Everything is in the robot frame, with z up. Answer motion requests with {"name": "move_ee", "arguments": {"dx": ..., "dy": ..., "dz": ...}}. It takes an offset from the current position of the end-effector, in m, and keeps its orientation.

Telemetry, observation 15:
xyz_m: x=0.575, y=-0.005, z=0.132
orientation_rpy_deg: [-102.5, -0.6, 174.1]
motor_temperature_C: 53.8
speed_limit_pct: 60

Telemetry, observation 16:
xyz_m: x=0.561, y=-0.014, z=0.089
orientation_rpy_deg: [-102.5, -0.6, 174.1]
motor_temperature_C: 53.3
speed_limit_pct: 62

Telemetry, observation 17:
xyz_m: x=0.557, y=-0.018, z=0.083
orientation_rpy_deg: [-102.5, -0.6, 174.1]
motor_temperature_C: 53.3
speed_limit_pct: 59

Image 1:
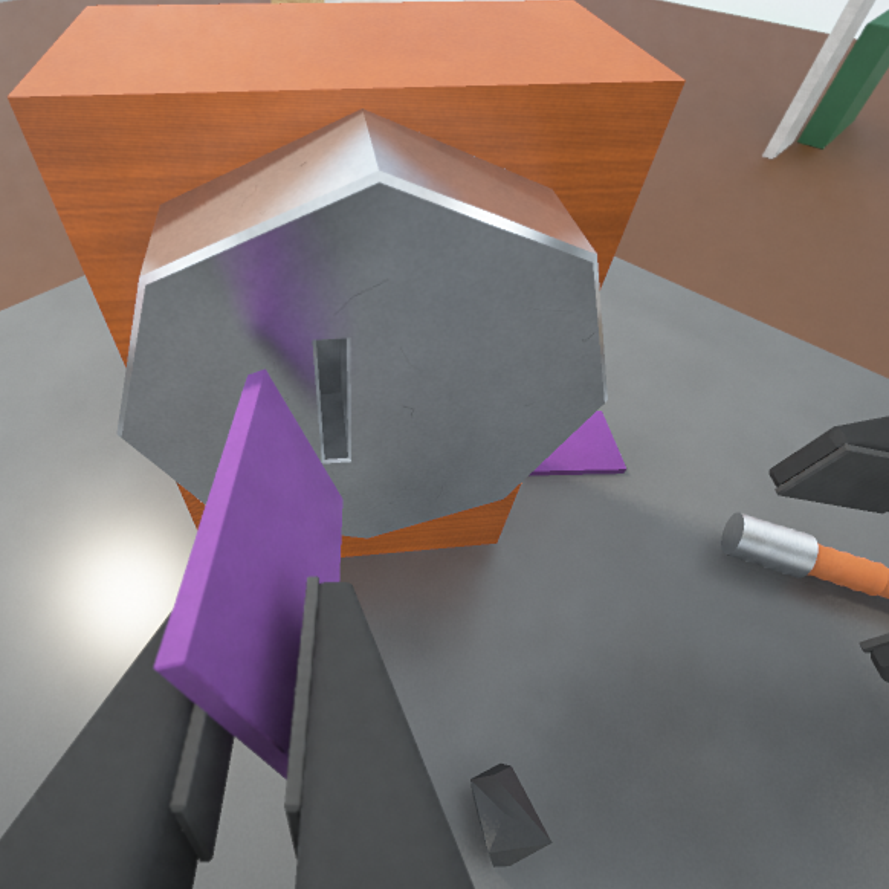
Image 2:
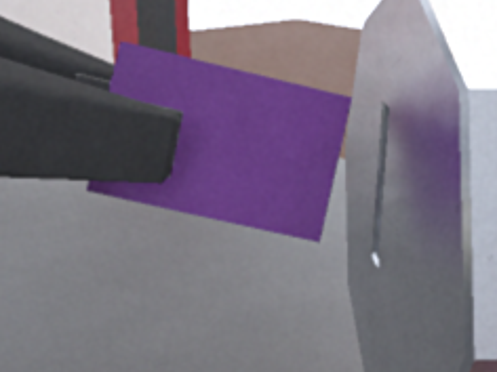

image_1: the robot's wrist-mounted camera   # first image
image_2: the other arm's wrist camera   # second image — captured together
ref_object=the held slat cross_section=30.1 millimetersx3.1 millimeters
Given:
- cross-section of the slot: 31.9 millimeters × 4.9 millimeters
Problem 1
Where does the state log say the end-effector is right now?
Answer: x=0.557, y=-0.018, z=0.083
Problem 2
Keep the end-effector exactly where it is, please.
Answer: {"name": "move_ee", "arguments": {"dx": 0.000, "dy": 0.000, "dz": 0.000}}
